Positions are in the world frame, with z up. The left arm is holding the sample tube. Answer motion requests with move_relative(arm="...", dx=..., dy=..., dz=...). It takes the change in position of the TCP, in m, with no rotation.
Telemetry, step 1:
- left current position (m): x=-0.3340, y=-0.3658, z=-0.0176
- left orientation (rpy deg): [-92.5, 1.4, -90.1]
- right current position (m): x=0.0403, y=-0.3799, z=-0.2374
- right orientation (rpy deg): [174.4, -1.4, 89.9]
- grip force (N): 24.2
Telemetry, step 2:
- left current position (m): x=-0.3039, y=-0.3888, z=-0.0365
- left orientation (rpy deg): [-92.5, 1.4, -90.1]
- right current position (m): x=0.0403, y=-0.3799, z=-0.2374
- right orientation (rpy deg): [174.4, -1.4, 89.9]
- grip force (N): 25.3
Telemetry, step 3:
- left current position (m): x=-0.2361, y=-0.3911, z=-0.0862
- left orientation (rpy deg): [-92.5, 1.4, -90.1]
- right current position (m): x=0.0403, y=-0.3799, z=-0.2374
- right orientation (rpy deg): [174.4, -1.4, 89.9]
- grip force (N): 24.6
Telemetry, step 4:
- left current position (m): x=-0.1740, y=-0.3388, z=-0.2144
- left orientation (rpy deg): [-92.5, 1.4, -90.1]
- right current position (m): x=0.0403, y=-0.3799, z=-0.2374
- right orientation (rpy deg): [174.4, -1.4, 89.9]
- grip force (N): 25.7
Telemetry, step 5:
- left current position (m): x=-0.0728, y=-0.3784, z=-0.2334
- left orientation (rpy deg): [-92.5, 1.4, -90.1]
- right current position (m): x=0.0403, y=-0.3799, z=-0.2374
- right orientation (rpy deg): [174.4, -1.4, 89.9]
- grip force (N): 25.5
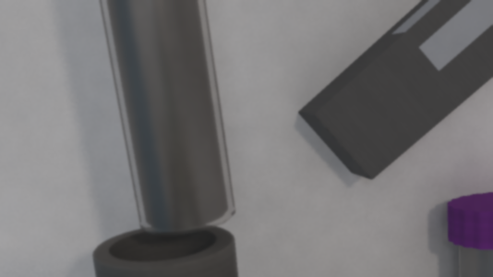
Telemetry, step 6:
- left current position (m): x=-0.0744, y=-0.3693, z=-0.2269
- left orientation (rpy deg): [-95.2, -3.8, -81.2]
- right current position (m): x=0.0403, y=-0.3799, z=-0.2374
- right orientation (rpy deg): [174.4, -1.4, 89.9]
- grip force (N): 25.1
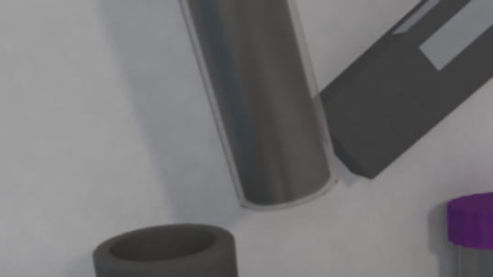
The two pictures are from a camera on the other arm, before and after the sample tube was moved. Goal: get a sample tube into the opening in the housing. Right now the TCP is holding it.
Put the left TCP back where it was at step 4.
move_relative(arm="left", dx=-0.0996, dy=0.0305, dz=0.0125)
